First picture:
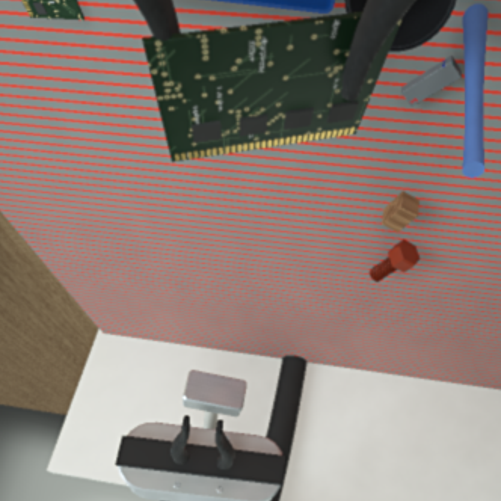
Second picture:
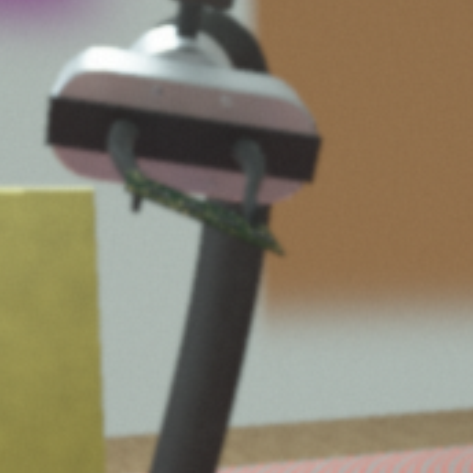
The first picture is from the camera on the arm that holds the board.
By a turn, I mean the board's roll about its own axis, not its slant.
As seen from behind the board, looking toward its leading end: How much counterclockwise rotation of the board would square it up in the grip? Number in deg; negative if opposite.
-15
